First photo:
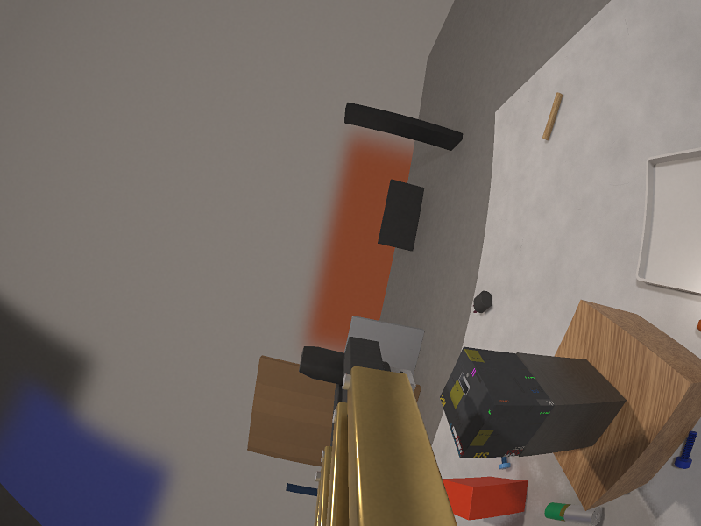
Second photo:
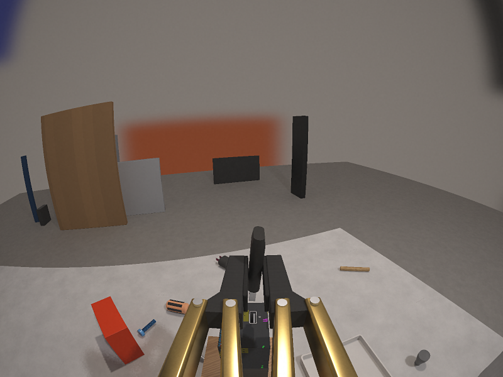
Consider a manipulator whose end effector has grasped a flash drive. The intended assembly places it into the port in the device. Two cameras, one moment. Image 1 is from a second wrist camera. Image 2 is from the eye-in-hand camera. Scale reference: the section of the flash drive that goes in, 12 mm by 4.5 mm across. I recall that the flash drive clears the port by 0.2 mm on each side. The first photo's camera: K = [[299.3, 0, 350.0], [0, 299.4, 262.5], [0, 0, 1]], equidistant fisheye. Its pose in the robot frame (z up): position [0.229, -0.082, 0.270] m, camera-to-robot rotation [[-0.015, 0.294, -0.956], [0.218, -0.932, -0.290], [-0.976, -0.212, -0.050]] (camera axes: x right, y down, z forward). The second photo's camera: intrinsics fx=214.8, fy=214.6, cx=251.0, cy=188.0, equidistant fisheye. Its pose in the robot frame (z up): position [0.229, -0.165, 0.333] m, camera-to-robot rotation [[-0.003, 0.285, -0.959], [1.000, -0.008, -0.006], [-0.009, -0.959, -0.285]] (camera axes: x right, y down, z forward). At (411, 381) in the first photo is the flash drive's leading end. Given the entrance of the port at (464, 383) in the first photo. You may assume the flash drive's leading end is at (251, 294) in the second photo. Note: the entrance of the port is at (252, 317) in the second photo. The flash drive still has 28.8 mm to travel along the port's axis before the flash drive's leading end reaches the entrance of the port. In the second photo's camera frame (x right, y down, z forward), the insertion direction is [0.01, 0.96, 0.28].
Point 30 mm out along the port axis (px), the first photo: (408, 377)
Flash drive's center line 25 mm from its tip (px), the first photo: (361, 372)
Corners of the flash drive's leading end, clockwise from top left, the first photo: (410, 370), (416, 386), (412, 393), (407, 377)
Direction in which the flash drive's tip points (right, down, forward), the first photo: [0.95, 0.27, 0.13]
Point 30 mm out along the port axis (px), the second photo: (252, 291)
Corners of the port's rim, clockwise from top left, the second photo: (249, 311), (255, 311), (256, 323), (249, 323)
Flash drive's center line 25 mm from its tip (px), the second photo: (255, 269)
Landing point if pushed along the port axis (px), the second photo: (252, 319)
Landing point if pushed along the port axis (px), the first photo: (465, 387)

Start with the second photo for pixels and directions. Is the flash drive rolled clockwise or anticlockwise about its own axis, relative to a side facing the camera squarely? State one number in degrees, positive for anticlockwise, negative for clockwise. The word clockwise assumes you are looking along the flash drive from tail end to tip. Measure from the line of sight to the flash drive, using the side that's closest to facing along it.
4.7

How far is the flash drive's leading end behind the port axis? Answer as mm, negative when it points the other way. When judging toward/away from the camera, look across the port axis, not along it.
-2.5

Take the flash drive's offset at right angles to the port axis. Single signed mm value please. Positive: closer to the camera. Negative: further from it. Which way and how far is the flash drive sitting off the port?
2.5

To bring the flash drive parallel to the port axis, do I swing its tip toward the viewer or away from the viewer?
Toward

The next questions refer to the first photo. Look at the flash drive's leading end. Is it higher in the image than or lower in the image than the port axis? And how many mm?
Lower, 2.0 mm

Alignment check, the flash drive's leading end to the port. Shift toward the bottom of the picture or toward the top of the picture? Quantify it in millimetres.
Up, 2.0 mm
